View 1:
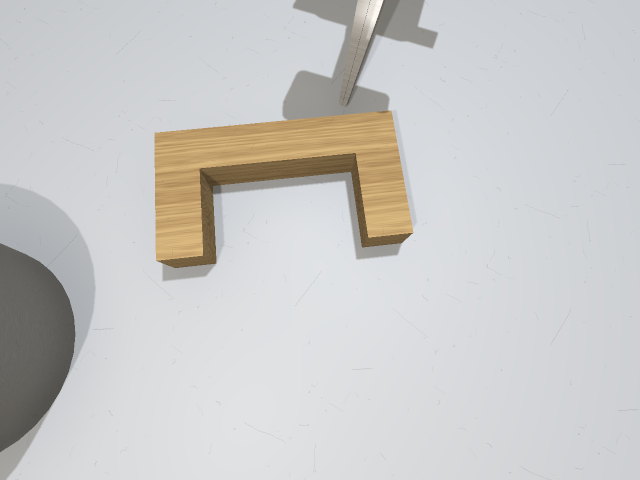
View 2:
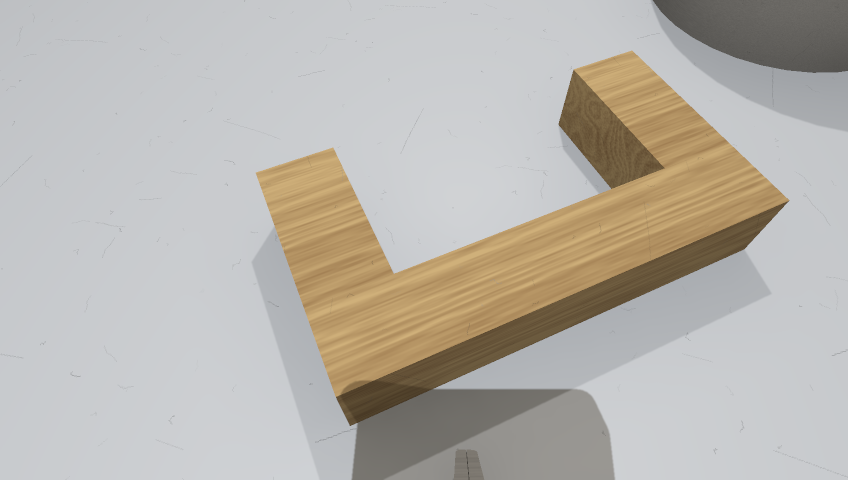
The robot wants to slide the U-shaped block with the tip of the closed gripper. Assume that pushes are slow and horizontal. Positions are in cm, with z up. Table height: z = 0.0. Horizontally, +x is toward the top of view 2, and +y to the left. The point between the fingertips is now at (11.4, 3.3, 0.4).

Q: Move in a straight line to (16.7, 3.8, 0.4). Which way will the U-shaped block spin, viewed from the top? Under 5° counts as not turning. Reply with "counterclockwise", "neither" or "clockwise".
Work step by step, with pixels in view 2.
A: The push goes from (465, 458) to (444, 294).
In view 2, it goes mostly up.
The center of mass is at (525, 234). Projected to the push's height, it's at (520, 250).
The push's line passes left of the center of mass.
Pushing up, left of the center of mass, turns it clockwise.
Answer: clockwise

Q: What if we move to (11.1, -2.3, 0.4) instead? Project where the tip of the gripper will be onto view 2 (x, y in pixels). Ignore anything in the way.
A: (663, 467)

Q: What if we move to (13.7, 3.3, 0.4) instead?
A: (462, 379)

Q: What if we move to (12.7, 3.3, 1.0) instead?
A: (464, 407)

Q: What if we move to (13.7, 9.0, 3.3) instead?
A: (256, 346)

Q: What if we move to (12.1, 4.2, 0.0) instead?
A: (435, 435)

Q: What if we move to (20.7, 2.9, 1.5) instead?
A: (467, 184)

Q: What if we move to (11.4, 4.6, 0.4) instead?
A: (422, 458)
